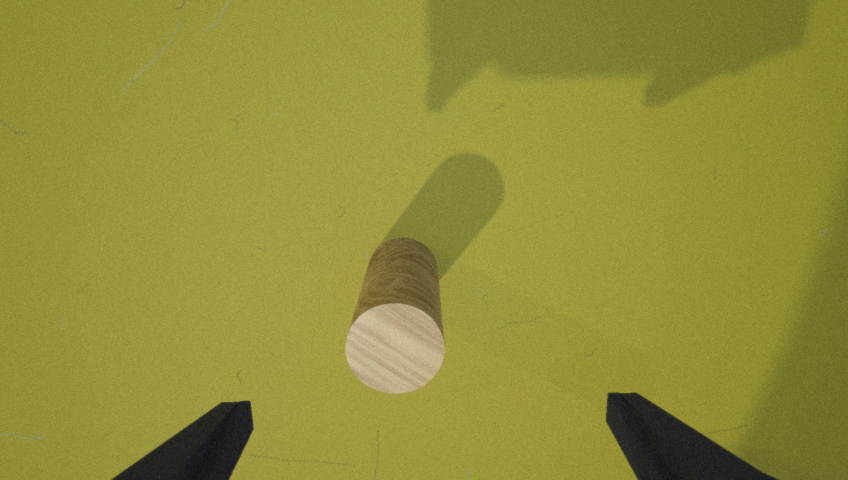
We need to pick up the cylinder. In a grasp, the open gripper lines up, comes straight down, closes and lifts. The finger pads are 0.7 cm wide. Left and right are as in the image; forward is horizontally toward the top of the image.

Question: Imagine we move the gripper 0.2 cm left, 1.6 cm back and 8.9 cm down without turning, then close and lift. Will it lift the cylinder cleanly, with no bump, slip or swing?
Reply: Yes.

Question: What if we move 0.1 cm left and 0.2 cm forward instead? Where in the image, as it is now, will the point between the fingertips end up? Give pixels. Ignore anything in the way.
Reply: [425, 399]

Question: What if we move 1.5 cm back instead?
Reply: [429, 473]

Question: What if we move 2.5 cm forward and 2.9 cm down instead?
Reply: [427, 250]

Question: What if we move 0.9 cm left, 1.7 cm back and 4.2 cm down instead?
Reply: [396, 381]

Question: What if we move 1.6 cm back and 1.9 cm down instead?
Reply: [428, 426]

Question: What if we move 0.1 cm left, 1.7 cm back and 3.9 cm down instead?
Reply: [423, 384]
